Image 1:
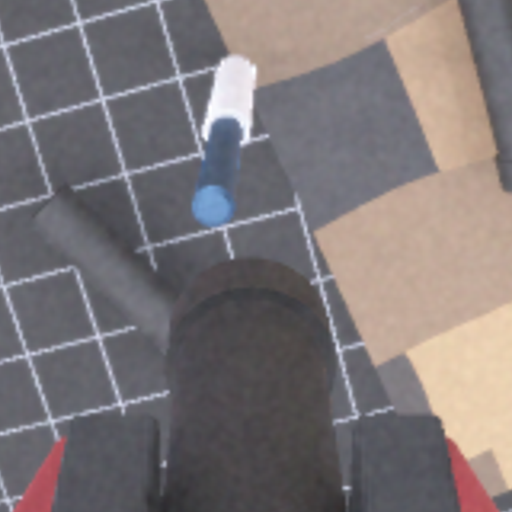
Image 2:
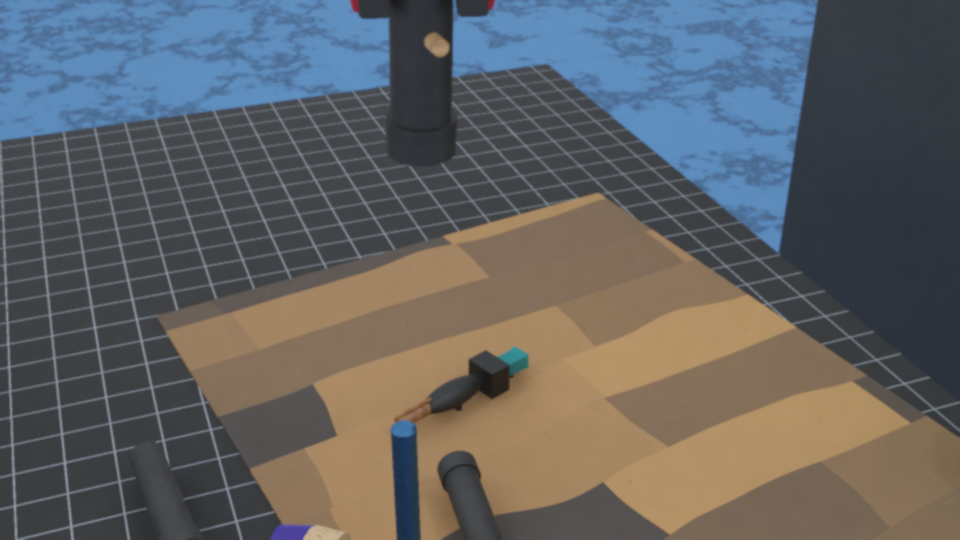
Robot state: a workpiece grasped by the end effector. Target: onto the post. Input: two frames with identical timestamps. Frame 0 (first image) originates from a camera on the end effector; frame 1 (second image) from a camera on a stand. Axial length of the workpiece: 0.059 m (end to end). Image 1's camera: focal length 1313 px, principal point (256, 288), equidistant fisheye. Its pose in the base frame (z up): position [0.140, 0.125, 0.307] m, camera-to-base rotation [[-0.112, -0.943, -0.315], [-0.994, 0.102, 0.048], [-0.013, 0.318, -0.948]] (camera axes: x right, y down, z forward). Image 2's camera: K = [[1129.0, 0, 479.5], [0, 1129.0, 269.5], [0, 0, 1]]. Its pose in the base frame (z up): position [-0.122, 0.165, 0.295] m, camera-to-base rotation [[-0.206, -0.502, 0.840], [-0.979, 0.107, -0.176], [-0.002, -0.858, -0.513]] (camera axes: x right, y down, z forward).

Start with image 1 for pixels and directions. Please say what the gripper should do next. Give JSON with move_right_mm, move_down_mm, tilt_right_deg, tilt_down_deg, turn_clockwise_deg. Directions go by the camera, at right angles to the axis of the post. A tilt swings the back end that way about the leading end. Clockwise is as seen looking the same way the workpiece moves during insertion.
{"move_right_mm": -6.6, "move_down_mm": 6.6, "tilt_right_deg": -1, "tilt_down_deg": -2, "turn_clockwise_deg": 0}
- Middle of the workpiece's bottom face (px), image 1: (249, 332)
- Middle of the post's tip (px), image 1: (213, 208)
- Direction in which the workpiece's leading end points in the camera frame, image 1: [-0.01, -0.35, 0.94]
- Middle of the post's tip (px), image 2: (403, 426)
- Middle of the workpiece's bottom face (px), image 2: (421, 151)
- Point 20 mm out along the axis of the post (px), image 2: (400, 358)
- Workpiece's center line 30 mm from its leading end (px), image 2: (421, 16)
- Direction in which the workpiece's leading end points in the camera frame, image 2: [-0.03, 0.84, 0.54]
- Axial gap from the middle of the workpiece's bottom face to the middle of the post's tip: 0.069 m
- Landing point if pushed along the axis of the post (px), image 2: (429, 407)
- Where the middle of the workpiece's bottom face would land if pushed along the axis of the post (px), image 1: (258, 164)
